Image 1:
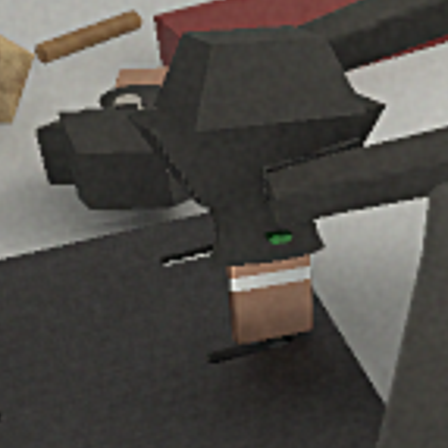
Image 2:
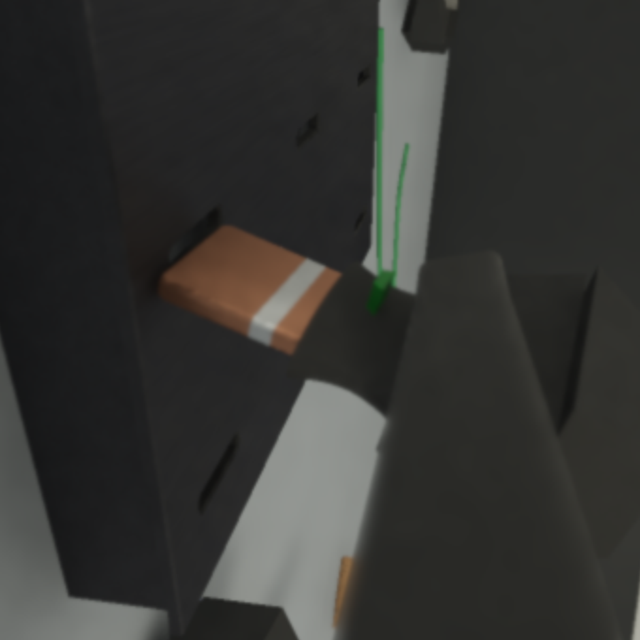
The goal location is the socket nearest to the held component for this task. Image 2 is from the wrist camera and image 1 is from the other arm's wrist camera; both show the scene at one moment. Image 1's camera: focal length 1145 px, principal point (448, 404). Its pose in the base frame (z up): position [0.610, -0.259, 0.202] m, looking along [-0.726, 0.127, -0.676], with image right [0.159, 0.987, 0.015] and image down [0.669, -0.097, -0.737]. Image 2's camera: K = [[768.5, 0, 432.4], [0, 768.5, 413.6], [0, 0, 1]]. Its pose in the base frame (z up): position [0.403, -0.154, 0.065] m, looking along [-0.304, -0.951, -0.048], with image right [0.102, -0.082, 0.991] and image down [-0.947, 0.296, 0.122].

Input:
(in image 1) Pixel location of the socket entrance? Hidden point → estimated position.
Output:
(249, 348)

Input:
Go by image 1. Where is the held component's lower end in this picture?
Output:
(273, 334)

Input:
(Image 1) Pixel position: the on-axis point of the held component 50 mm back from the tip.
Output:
(260, 132)

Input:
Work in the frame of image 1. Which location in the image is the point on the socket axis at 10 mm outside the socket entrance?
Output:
(245, 316)

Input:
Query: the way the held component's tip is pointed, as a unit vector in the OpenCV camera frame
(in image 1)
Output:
[-0.01, 0.90, 0.44]

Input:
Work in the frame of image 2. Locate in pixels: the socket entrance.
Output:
(198, 238)

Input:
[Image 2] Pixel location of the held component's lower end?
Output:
(193, 258)

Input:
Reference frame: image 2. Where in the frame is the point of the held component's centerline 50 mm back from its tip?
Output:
(510, 395)

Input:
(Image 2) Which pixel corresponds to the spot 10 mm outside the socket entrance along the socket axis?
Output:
(262, 245)

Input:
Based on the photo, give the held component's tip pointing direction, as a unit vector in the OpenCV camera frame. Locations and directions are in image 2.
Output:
[-0.92, -0.40, -0.01]

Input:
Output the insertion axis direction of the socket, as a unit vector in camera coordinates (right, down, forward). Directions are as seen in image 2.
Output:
[-0.99, -0.12, 0.05]

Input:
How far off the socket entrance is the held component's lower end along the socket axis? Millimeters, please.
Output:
1.7 mm

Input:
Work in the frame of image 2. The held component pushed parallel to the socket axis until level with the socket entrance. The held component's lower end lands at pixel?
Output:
(182, 257)

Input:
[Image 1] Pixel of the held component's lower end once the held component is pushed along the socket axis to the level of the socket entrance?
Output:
(274, 340)

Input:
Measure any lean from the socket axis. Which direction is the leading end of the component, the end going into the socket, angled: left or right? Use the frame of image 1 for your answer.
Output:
left

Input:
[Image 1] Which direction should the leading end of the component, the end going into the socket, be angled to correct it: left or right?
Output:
right

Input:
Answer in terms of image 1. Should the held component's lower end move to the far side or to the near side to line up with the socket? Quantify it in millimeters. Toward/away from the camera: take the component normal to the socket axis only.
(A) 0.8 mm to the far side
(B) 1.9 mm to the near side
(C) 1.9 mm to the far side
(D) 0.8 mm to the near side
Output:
B

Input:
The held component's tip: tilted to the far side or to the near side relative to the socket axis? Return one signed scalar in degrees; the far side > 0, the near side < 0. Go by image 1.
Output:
-16

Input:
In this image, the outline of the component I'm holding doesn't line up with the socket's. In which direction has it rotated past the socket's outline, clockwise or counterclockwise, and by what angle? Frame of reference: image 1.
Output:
Counterclockwise, 4°.

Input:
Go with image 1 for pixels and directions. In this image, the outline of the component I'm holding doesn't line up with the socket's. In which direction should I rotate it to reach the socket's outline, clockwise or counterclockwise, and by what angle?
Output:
Clockwise, 4°.

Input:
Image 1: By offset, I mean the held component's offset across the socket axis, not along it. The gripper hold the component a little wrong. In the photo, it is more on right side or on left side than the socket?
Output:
Right side

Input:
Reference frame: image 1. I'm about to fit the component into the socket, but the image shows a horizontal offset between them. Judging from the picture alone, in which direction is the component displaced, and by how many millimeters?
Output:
Right, 6.3 mm.
